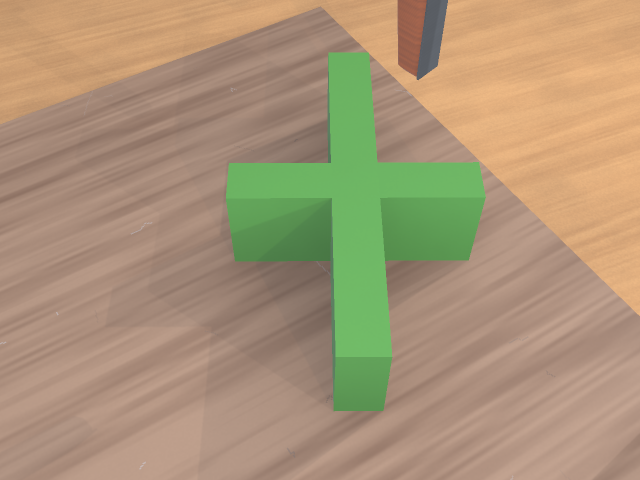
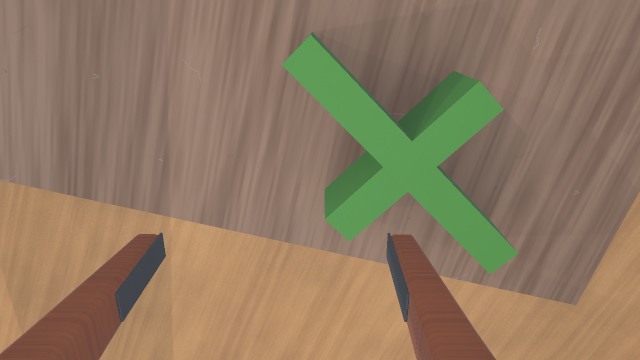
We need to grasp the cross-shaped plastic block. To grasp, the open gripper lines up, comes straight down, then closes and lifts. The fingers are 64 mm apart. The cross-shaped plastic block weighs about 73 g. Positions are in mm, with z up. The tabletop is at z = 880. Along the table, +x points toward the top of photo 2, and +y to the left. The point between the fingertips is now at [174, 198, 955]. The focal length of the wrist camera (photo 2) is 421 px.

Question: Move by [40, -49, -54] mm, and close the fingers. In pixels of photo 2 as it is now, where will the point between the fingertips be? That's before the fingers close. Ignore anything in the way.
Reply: [416, 77]

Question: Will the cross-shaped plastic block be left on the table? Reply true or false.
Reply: true

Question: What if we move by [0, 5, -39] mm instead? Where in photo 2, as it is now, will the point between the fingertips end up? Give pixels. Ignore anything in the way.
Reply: [272, 192]

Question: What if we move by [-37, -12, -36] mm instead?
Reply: [317, 280]

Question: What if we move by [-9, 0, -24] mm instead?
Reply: [283, 234]

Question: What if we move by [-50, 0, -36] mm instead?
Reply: [289, 307]
